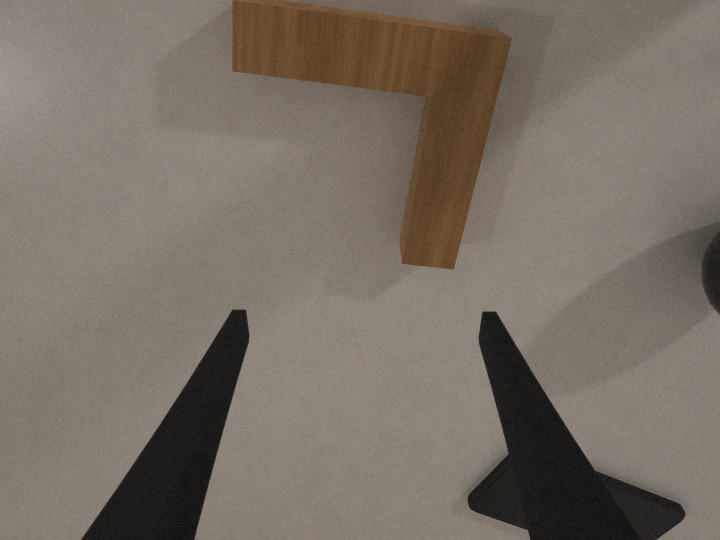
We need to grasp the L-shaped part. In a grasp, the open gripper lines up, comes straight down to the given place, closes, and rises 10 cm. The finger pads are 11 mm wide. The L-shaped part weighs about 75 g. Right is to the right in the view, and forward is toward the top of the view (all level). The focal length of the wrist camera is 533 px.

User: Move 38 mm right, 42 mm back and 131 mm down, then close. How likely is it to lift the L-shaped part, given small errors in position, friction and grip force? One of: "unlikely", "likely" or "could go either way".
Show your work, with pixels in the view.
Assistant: Open fingertips: [379, 234] and [498, 235]
Their height above the table: 12 mm
Way in: clear.
The fingers overlap it by 13 mm from their tips.
Width at the pads: 26 mm
Once gripped, the pads press on it head-on.
Weight: about 75 g
Center of mass: [402, 110], 65 mm horizontally from the middle of where it's gripped
The pads can hold that.
Answer: likely

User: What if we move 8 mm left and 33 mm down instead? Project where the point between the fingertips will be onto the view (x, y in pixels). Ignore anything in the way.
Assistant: [339, 259]

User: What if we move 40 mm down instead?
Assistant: [364, 249]

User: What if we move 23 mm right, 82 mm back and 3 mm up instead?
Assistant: [432, 526]

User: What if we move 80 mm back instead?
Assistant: [362, 512]
